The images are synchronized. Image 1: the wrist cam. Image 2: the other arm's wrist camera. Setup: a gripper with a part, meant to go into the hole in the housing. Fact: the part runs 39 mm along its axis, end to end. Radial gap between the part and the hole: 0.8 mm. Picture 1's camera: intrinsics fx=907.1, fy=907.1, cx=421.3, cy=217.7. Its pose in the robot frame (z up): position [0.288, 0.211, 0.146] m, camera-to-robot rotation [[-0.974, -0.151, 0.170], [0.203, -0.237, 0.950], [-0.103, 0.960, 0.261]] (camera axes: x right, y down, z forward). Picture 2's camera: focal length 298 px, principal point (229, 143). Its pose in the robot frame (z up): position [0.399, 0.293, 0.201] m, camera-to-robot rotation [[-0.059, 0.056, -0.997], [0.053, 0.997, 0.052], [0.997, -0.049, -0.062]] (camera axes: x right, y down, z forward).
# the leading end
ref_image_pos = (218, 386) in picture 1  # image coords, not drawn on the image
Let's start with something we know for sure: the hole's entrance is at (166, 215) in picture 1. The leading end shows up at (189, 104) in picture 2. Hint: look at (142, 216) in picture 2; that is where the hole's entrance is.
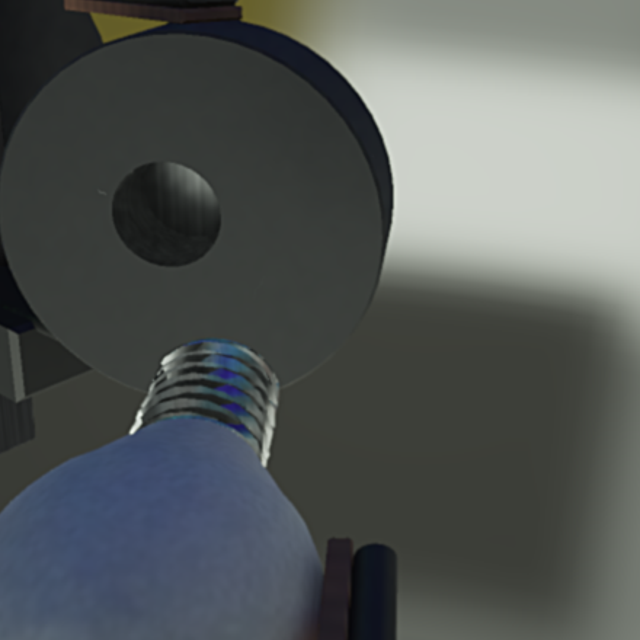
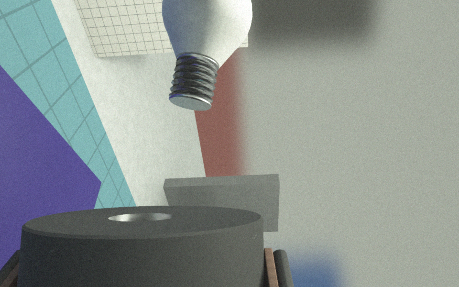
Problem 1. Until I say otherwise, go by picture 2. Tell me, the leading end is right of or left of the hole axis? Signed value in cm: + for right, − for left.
+1.04
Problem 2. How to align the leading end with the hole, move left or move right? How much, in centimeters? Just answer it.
left, 1.04 cm
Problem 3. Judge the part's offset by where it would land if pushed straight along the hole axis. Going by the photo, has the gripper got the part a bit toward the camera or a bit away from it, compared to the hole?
A bit away from the camera, 11.3 mm.
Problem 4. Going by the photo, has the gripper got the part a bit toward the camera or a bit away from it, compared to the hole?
A bit away from the camera, 11.3 mm.
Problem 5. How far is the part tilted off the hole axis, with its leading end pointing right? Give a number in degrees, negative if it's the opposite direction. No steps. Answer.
-9.8
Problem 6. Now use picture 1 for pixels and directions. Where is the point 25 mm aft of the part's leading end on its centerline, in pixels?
(152, 603)
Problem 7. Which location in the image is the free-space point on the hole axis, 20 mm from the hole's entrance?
(106, 273)
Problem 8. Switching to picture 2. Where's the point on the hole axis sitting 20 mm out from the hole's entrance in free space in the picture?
(145, 124)
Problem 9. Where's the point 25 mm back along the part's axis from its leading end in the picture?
(206, 20)
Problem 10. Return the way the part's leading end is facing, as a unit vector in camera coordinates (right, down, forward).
[-0.16, 0.97, -0.17]
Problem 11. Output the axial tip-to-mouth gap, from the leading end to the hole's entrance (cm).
2.78 cm
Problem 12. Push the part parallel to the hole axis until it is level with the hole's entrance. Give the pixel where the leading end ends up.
(188, 210)
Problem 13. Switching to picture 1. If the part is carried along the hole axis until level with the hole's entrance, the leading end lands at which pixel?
(274, 280)
